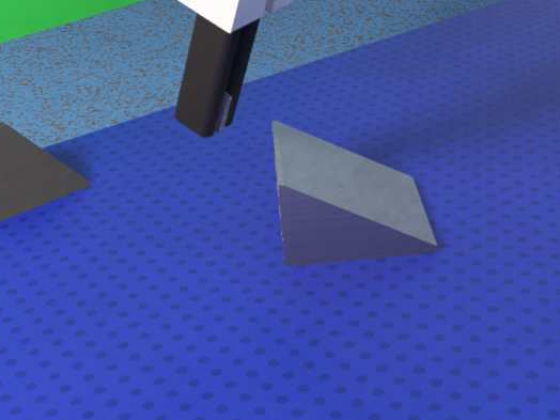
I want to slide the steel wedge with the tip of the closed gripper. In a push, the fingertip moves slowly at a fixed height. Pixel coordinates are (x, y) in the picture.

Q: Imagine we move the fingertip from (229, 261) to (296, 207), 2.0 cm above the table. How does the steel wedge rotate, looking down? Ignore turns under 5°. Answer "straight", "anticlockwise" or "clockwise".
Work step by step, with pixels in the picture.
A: In the picture, it goes mostly right.
The center of mass is at (331, 198). Projected to the push's height, it's at (330, 178).
The push's line passes through the center of mass.
Pushing right, through the center of mass, slides it with almost no turn.
Answer: straight
